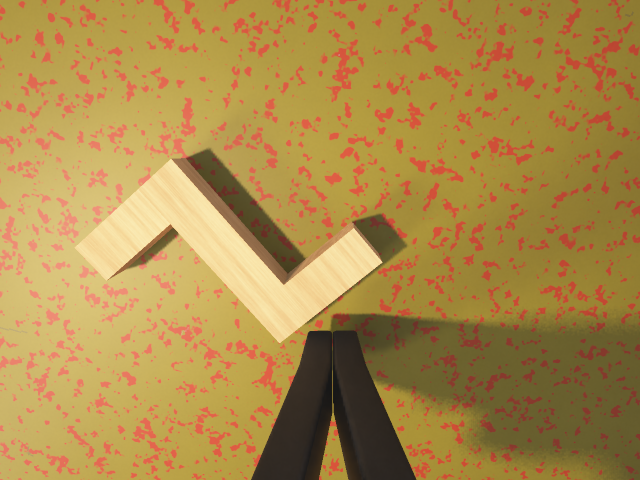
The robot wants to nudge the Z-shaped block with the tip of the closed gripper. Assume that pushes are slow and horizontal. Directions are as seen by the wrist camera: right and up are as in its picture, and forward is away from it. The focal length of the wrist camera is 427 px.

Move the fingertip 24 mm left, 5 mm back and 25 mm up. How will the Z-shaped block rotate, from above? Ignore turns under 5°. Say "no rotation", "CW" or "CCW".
no rotation
